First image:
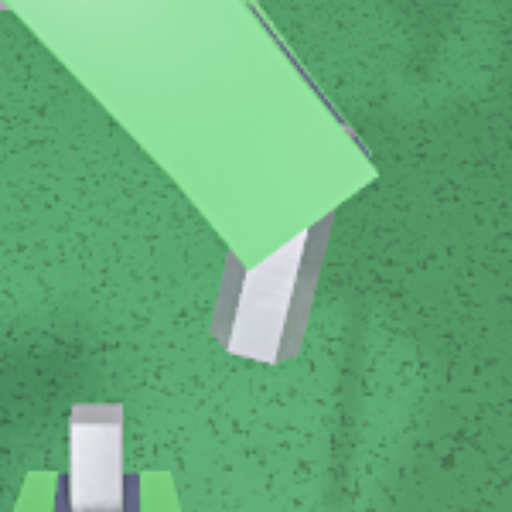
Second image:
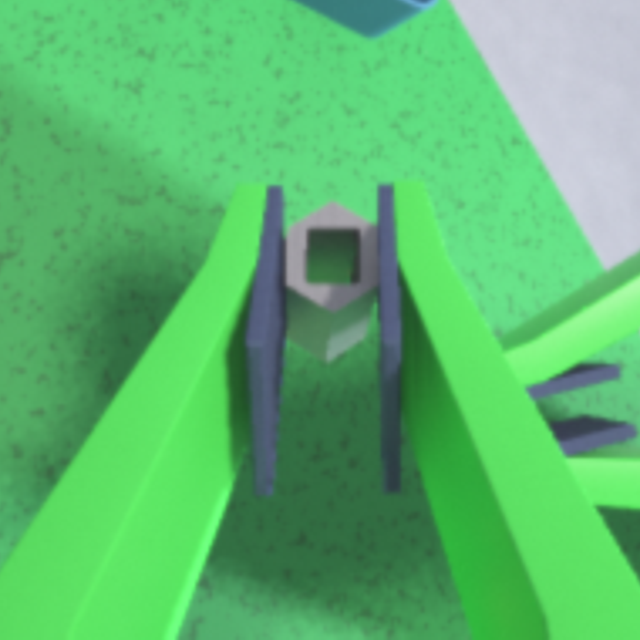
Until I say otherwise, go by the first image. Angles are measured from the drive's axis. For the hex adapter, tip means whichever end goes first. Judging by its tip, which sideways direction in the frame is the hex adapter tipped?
Left
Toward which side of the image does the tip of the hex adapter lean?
Left
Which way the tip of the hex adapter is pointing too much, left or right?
It points too much to the left.
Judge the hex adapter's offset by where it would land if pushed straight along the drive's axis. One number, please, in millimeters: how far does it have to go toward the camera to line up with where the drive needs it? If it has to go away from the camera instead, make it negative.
+23.6 mm
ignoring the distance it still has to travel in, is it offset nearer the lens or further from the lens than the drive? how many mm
further from the lens, 23.6 mm
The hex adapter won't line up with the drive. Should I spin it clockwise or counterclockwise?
Spin it 10° counterclockwise.
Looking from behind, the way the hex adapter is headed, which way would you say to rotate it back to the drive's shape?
Counterclockwise.
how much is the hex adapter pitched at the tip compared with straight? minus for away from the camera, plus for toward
-5°
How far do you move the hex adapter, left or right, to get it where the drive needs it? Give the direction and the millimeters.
20.6 mm left
